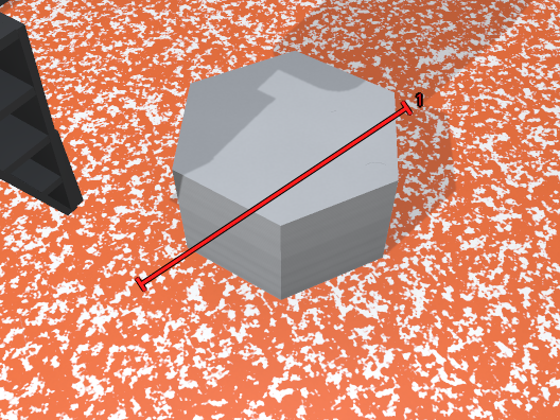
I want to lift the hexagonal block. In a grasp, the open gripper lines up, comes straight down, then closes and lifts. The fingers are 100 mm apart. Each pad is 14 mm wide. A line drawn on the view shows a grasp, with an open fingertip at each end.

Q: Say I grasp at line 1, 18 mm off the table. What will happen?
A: It's held firmly, and lifts cleanly.
